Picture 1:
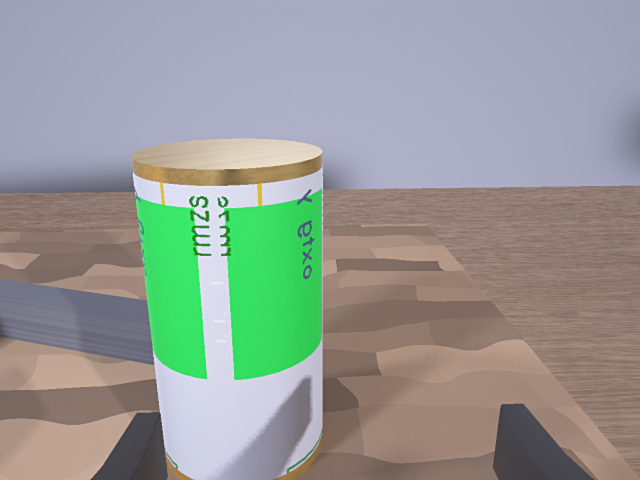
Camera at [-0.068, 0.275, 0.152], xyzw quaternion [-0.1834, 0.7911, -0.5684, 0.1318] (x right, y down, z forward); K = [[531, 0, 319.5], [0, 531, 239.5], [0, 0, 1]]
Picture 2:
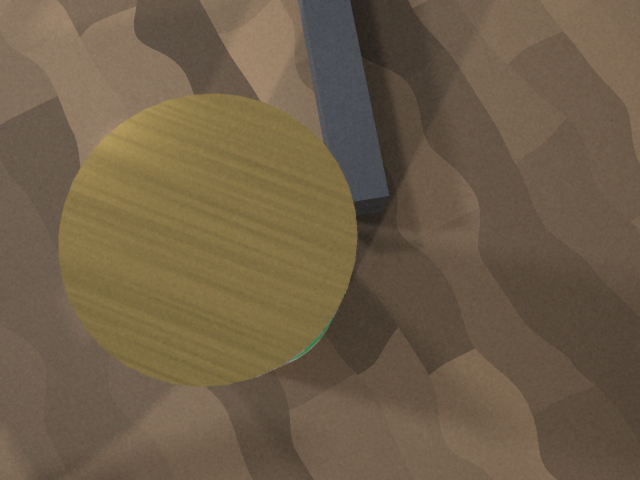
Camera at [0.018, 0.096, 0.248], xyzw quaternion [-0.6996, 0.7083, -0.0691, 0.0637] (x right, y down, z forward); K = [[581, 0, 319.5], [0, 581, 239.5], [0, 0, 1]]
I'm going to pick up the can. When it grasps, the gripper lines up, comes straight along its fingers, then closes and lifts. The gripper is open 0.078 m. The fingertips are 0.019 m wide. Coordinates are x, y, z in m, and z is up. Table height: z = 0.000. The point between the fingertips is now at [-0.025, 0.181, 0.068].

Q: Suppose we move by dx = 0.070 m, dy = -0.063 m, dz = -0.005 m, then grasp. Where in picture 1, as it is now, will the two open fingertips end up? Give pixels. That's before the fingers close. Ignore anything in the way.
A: [137, 302] and [336, 299]

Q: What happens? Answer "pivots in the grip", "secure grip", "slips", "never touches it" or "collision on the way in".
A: secure grip
